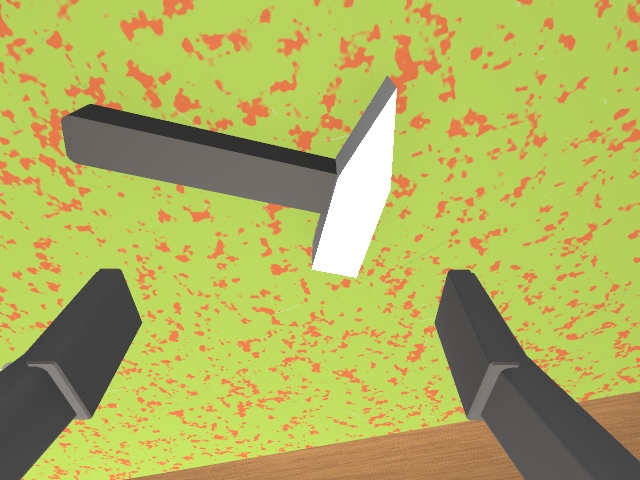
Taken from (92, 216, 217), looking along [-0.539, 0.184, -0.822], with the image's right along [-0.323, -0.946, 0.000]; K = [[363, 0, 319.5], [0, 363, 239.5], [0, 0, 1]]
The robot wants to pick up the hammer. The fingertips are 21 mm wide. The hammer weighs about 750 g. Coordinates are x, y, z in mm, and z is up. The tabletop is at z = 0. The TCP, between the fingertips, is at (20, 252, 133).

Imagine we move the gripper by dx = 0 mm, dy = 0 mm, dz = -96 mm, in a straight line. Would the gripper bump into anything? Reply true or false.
false

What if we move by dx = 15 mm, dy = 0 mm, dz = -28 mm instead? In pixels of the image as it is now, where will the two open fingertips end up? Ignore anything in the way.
(140, 211) and (412, 212)

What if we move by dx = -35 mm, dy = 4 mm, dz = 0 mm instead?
(181, 365) and (443, 365)

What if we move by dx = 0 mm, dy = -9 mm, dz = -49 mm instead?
(200, 209) and (429, 210)

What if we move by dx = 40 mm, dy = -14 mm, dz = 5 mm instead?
(71, 178) and (480, 179)

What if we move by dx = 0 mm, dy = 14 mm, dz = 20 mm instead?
(59, 361) and (410, 361)

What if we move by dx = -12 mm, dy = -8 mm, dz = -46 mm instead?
(211, 237) and (434, 237)

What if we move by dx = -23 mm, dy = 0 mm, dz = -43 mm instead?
(205, 265) and (421, 266)

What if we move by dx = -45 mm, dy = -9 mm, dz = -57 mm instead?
(249, 275) and (439, 276)
